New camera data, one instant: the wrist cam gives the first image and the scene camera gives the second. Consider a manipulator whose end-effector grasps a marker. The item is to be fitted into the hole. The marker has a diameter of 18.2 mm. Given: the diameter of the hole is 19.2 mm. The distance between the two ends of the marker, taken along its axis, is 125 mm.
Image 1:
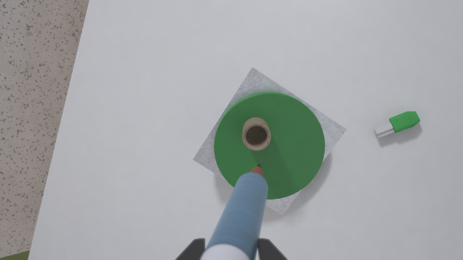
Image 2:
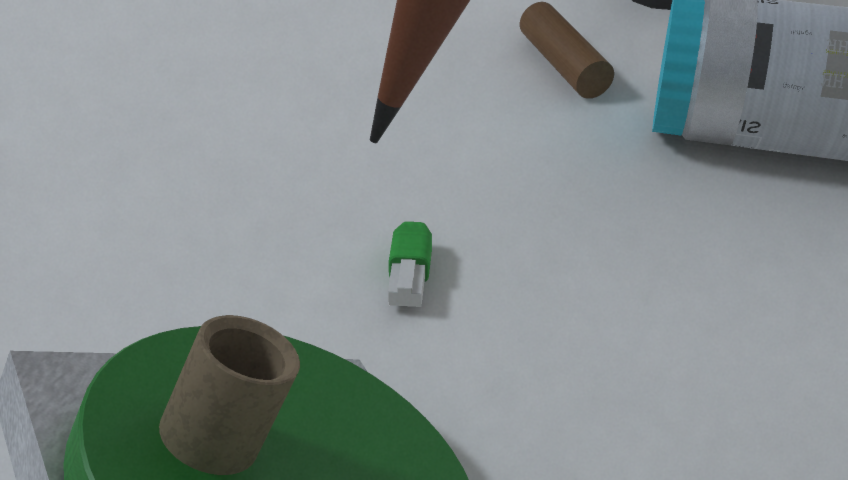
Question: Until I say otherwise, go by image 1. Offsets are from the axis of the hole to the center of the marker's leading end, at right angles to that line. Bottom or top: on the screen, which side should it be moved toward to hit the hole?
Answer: top

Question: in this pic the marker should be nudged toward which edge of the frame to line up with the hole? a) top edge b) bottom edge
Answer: a

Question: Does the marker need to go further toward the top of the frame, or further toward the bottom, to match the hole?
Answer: Further toward the top

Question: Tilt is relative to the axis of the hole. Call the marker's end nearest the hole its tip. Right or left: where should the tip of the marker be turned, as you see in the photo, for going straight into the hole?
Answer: left

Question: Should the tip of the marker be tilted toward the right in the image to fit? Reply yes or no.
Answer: no
